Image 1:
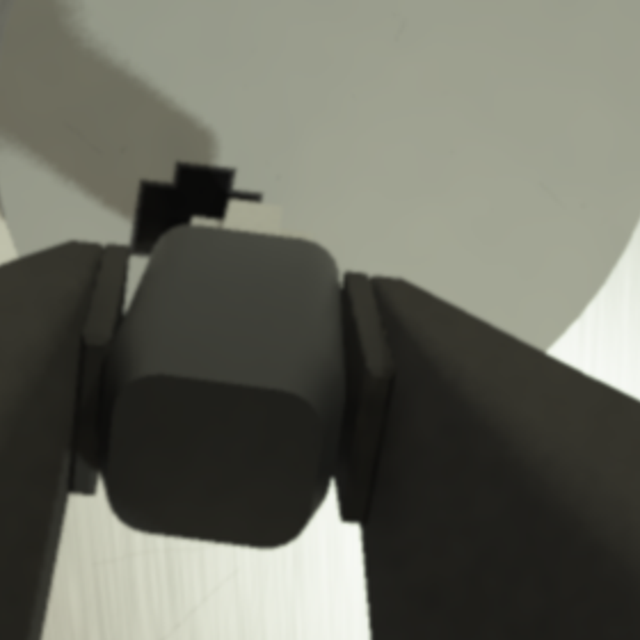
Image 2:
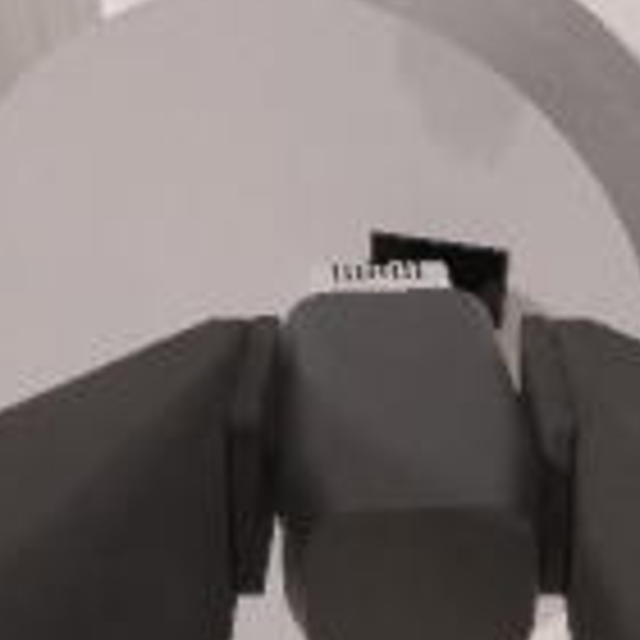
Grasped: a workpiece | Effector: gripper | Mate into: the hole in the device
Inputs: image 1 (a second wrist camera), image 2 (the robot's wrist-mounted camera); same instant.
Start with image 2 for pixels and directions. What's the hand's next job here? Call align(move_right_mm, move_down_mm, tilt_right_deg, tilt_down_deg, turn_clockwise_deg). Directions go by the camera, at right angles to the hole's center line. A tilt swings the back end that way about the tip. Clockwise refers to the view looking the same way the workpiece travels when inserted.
align(3.5, 0.9, -19, 0, 4)
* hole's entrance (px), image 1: (196, 224)
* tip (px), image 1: (249, 257)
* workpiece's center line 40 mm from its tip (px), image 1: (220, 422)
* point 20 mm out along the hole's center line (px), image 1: (250, 288)
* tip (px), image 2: (376, 299)
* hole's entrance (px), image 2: (437, 281)
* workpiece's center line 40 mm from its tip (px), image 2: (412, 535)
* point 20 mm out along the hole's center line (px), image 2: (377, 369)
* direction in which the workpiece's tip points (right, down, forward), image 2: [-0.07, -0.42, 0.91]
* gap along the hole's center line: 7.8 mm
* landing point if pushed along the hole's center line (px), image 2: (399, 268)
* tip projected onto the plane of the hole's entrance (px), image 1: (228, 233)
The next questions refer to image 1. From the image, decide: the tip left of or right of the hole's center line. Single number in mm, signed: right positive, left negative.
3.4
